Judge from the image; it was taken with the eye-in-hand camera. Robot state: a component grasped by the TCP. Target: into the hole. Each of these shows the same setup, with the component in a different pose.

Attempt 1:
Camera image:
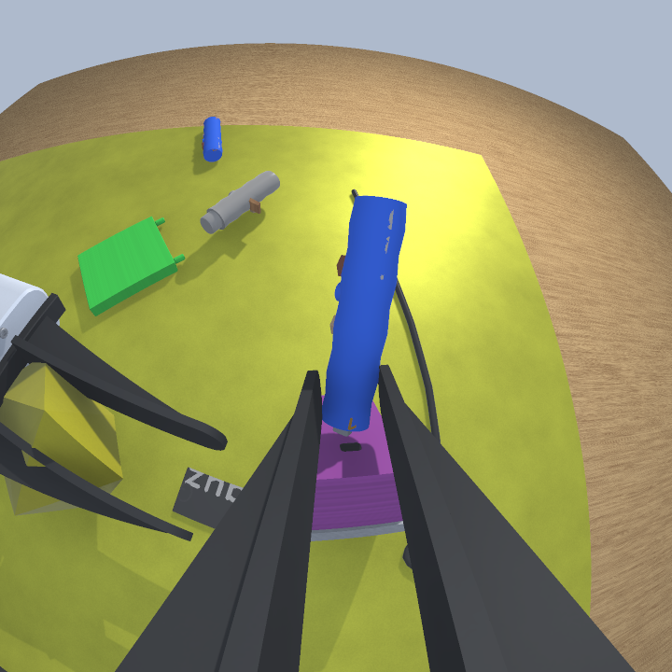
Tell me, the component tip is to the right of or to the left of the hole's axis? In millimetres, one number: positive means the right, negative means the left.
-3.1
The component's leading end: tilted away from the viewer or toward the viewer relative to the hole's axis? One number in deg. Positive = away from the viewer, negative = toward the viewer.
-1
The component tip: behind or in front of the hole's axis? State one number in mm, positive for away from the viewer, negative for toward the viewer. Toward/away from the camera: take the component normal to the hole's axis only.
3.6
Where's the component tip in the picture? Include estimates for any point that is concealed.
[342, 431]
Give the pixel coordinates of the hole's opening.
[350, 446]

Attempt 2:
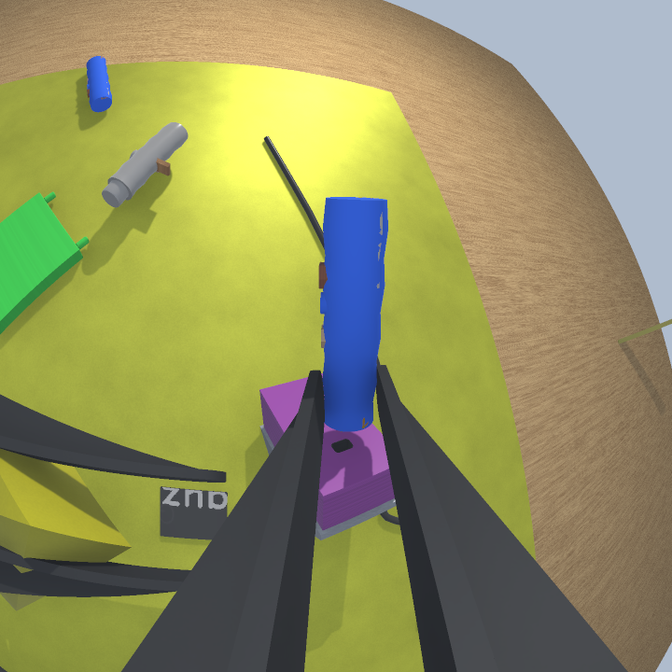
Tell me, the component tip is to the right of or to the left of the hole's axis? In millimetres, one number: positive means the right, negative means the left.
1.5
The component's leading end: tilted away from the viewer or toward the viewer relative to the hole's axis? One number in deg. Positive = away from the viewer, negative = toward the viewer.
-2
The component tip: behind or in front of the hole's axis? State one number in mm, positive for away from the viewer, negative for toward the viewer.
4.3
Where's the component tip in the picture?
[347, 428]
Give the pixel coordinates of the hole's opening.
[342, 445]

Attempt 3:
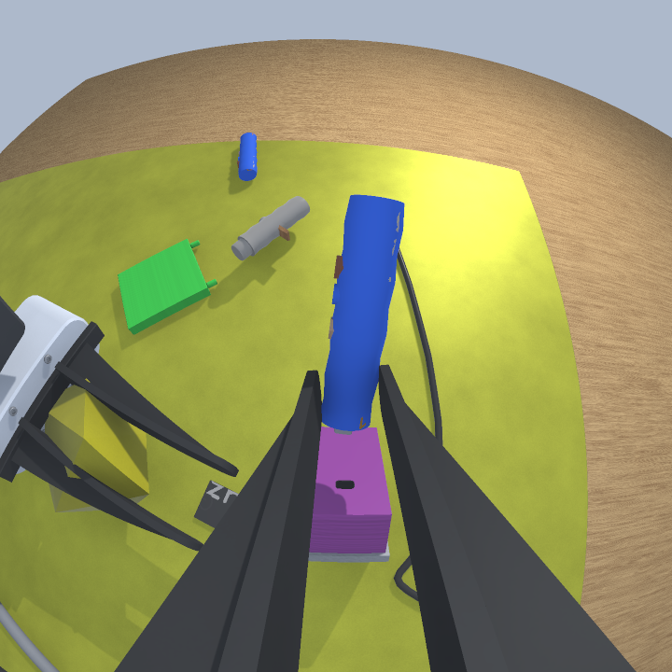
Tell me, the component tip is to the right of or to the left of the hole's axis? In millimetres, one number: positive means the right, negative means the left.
-1.5
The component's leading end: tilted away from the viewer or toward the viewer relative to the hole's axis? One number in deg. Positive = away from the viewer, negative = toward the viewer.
0
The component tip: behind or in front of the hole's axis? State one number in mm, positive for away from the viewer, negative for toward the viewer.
-0.7
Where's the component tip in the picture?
[342, 431]
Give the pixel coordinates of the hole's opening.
[344, 484]

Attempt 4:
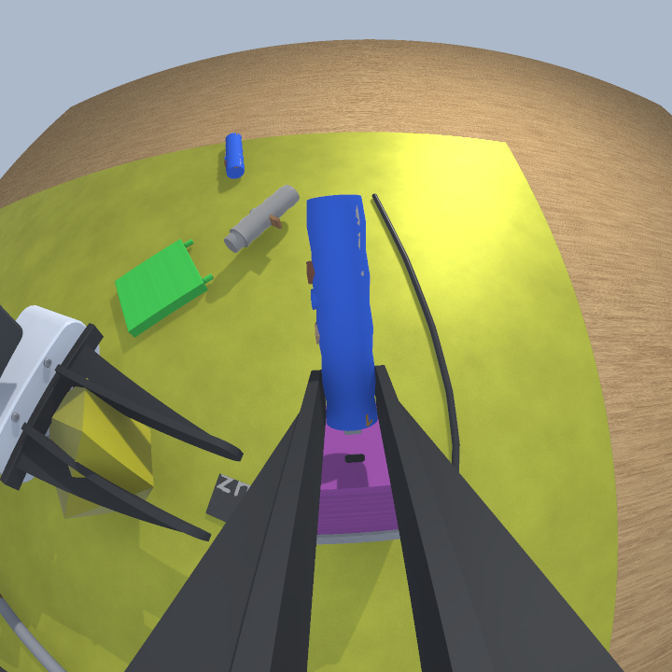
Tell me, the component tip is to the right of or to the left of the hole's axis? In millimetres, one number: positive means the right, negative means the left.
0.0
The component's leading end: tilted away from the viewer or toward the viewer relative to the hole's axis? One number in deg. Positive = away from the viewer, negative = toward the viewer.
0
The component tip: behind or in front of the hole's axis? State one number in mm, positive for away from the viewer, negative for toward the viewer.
0.0
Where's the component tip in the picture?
[352, 431]
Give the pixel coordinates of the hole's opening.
[354, 458]

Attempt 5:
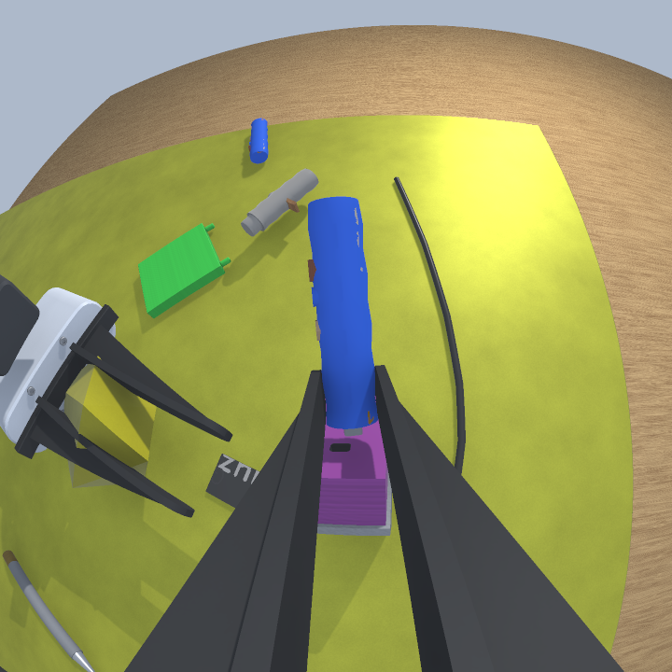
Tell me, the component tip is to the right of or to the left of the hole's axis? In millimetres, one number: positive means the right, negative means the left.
5.1
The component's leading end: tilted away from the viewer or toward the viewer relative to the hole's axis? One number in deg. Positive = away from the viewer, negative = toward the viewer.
-10
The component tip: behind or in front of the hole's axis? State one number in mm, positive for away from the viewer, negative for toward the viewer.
-1.1
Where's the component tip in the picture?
[353, 433]
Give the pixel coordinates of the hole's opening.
[340, 447]

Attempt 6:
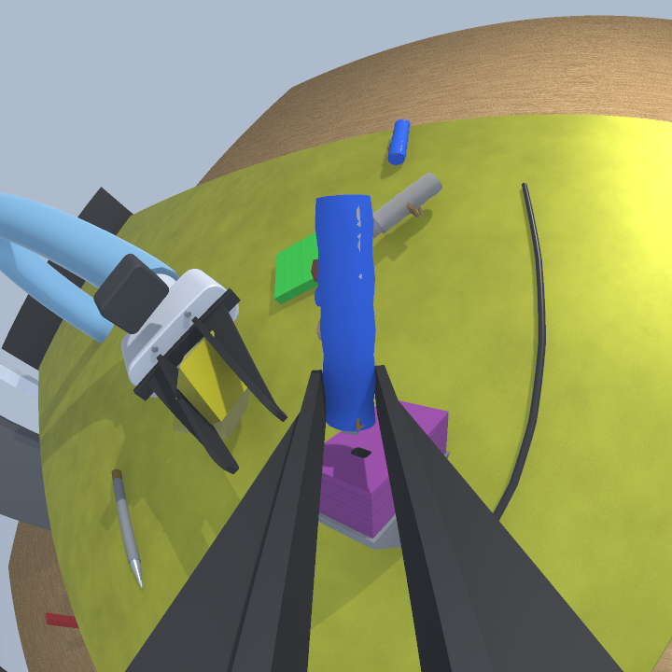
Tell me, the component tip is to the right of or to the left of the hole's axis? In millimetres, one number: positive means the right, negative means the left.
-3.3
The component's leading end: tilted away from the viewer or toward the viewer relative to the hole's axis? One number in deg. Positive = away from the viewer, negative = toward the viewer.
2
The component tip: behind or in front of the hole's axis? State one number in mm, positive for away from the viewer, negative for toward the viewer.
-2.0
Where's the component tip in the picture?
[350, 431]
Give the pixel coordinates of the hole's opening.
[360, 452]

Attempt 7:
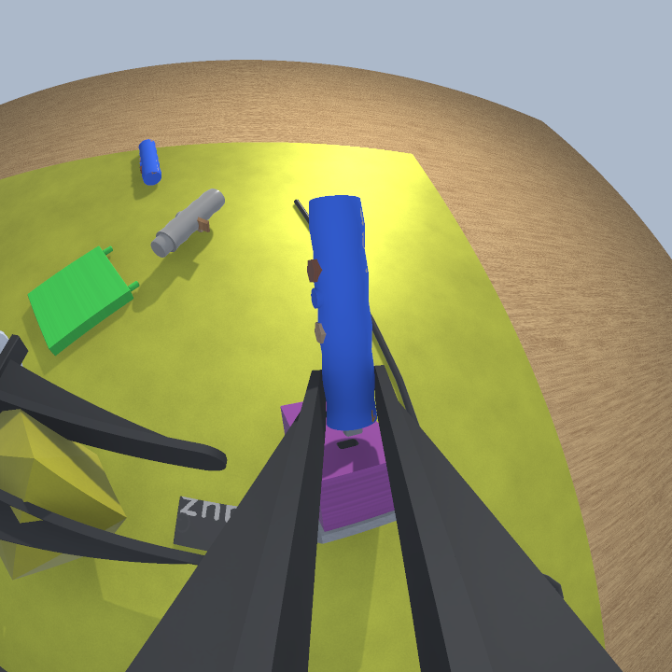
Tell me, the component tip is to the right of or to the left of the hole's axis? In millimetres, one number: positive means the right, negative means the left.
2.2
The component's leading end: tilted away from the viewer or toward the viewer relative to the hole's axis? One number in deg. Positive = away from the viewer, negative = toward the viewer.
-2
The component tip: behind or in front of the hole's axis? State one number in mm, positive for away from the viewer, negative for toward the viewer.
-0.7
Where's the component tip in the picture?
[352, 432]
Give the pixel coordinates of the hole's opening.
[347, 443]

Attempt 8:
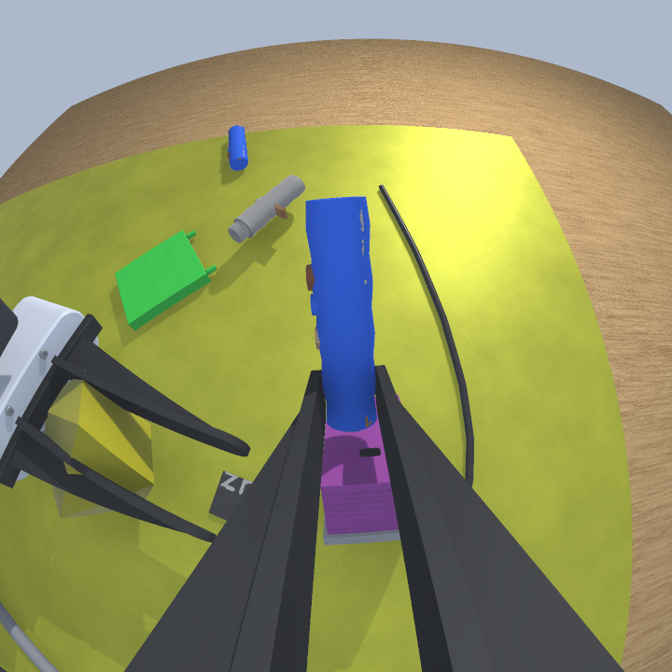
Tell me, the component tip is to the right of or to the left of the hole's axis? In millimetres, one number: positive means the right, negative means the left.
-5.9
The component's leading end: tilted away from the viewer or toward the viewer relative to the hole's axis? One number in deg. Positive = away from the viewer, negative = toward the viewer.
9
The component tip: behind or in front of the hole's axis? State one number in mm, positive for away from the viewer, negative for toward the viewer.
8.3
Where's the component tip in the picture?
[352, 428]
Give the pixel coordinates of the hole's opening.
[370, 452]
